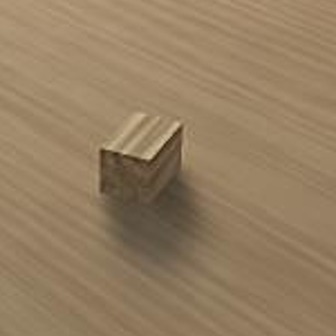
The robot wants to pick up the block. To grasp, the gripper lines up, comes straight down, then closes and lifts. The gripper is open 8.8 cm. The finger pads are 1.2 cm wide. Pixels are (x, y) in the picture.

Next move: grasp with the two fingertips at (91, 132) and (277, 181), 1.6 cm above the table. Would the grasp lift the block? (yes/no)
yes
